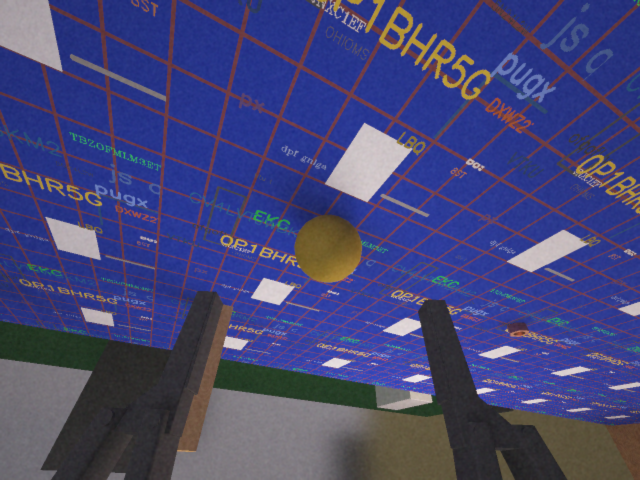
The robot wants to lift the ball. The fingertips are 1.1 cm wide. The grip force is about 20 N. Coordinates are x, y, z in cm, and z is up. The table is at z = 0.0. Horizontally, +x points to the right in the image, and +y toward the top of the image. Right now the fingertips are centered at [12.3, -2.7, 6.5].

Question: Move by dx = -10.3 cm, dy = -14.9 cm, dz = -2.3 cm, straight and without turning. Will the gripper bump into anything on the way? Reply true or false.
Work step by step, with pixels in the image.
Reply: Path of the gripper's tip: [320, 301] to [209, 352]
Height above the table: 6.5 cm to 4.2 cm
Nothing is in the way.
Answer: false
